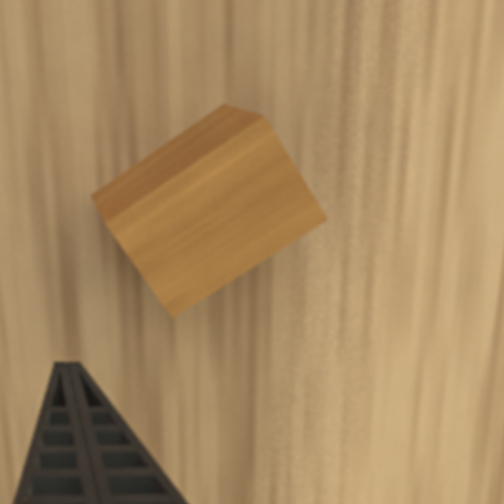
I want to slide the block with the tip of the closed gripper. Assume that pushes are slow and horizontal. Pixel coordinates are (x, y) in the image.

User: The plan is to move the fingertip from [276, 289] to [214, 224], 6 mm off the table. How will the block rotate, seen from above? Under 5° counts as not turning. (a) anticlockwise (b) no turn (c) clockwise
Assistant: b
